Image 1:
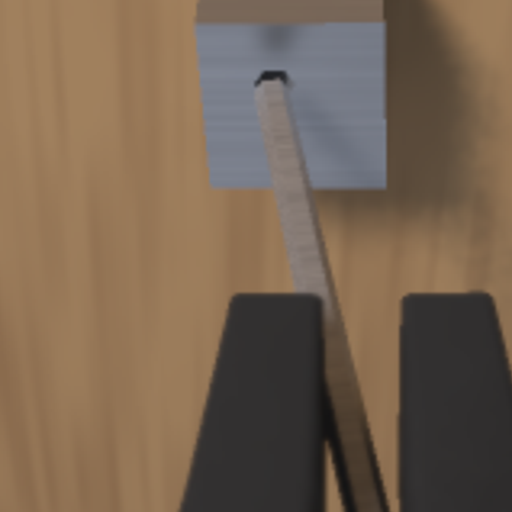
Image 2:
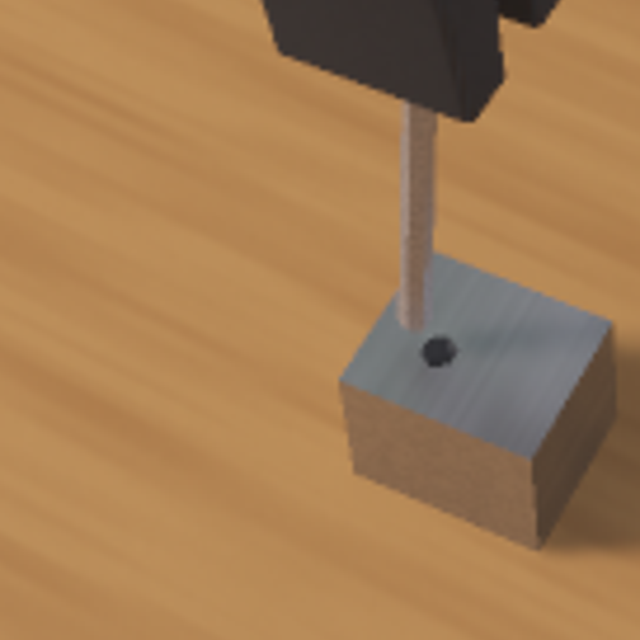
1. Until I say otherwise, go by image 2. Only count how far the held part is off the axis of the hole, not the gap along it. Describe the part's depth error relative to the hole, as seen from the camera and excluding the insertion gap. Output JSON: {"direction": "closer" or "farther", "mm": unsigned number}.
{"direction": "farther", "mm": 1.4}

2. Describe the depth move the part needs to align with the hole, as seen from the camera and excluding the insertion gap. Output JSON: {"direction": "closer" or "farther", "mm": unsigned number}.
{"direction": "closer", "mm": 1.4}

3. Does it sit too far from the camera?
Yes.

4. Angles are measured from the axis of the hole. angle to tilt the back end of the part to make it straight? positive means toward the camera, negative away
+8°

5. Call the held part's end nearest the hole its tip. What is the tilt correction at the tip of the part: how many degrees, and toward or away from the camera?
8° away from the camera

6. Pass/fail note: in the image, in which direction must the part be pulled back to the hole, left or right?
Right

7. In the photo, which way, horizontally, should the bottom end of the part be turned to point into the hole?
Right
